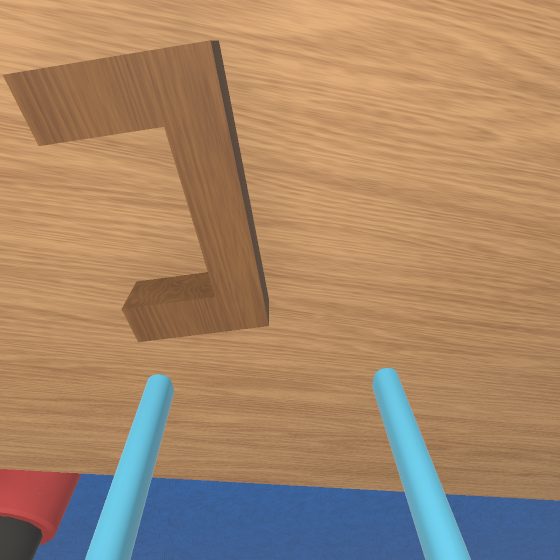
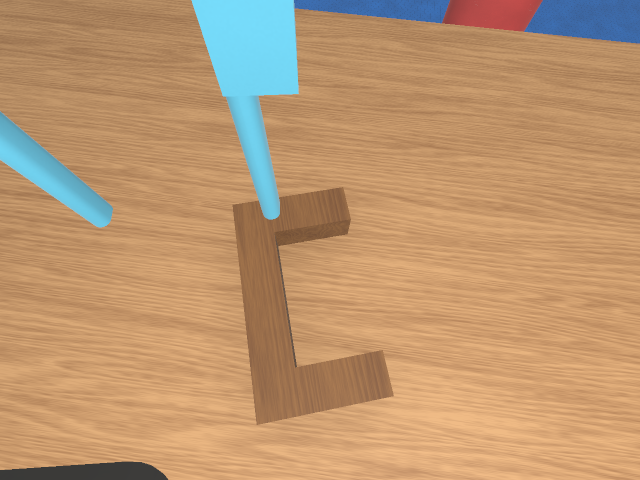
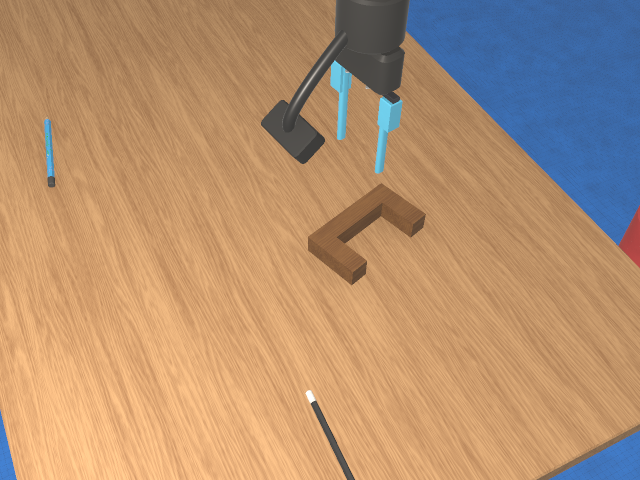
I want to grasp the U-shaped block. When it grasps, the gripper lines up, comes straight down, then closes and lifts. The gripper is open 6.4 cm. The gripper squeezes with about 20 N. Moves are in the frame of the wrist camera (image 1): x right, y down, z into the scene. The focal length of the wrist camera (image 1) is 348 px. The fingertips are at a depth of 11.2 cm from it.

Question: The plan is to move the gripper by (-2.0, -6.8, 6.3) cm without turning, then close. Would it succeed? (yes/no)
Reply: yes

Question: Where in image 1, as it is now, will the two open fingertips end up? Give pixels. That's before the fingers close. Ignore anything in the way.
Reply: (173, 211) and (300, 208)

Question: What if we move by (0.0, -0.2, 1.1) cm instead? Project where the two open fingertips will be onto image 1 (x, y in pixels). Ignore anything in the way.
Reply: (183, 369) and (363, 364)

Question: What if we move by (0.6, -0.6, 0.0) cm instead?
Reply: (191, 363) and (389, 358)

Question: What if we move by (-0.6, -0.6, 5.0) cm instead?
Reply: (194, 339) and (331, 335)
